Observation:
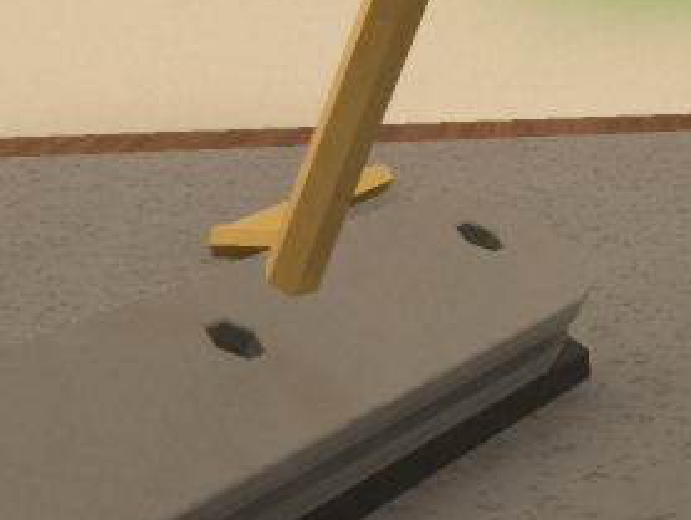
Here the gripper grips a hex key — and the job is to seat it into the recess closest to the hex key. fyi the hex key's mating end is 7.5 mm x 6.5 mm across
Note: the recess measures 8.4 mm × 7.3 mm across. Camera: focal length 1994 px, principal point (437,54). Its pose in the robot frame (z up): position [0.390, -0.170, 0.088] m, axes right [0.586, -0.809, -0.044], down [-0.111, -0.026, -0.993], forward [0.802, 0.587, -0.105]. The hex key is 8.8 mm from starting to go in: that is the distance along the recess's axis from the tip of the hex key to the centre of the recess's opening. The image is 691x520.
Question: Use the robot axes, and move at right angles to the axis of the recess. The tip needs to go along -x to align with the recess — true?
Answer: Yes

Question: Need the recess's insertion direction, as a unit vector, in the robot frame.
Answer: [-0.06, 0.48, -0.87]

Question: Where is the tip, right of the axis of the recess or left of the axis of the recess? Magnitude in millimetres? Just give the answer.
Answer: Right, 3.2 mm

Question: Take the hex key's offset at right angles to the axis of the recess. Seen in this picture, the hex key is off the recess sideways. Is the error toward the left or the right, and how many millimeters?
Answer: Toward the right, 3.2 mm

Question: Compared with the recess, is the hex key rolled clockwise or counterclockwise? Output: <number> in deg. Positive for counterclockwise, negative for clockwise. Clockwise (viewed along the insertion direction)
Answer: -17

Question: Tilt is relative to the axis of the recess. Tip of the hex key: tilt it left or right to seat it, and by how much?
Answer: Left by 3°

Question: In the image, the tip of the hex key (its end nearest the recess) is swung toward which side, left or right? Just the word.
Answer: right

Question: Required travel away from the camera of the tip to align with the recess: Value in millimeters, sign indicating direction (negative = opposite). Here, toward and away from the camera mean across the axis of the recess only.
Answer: -3.1

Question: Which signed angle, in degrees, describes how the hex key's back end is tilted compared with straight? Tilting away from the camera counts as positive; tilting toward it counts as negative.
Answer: -8°

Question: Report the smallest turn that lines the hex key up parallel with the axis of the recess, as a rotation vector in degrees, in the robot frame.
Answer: [-2, 7, 4]

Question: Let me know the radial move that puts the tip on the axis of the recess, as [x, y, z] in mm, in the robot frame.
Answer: [-4.3, 0.9, 0.8]
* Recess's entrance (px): (236,338)
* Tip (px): (289,281)
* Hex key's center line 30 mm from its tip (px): (362,88)
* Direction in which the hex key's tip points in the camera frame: [-0.33, 0.83, 0.45]
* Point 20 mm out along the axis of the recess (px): (294,207)
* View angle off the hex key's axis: 55 deg
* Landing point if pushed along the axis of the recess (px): (264,337)
